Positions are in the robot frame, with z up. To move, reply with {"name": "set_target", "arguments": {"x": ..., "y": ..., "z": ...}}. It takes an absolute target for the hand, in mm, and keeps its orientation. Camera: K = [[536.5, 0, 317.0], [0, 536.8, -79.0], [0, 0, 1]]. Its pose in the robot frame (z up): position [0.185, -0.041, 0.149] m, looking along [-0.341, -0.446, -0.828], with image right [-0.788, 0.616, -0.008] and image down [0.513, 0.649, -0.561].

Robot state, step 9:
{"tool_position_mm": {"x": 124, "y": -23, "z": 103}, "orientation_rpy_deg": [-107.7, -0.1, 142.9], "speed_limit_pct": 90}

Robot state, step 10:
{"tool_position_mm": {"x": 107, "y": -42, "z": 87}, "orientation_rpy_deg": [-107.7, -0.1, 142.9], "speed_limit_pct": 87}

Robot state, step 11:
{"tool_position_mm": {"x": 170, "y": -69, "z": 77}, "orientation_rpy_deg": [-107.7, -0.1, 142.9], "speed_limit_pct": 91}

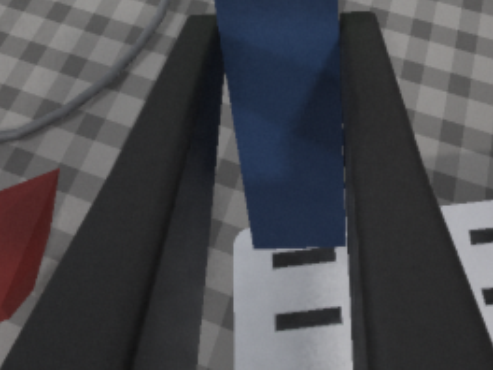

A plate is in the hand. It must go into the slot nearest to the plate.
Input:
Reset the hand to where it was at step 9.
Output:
{"name": "set_target", "arguments": {"x": 124, "y": -23, "z": 103}}

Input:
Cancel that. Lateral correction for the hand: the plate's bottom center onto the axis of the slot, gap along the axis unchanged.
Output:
{"name": "set_target", "arguments": {"x": 171, "y": -69, "z": 77}}
